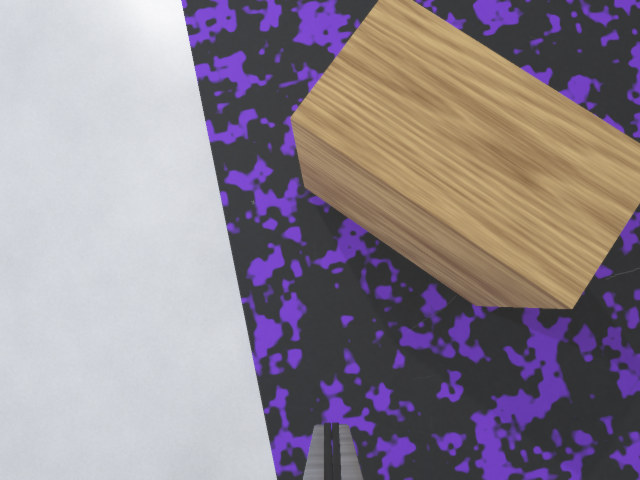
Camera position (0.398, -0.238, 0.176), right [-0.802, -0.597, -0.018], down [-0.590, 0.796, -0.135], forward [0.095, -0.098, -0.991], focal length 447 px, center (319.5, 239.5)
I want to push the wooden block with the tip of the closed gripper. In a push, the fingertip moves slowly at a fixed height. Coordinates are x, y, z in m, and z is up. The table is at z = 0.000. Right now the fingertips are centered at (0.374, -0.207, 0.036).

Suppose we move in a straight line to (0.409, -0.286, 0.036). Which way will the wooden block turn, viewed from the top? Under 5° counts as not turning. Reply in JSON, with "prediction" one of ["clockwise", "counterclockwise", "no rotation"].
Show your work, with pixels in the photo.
The push goes from (331, 435) to (387, 160).
In the photo, it goes mostly up.
The center of mass is at (440, 177).
The push's line passes left of the center of mass.
Pushing up, left of the center of mass, turns it clockwise.
Answer: {"prediction": "clockwise"}
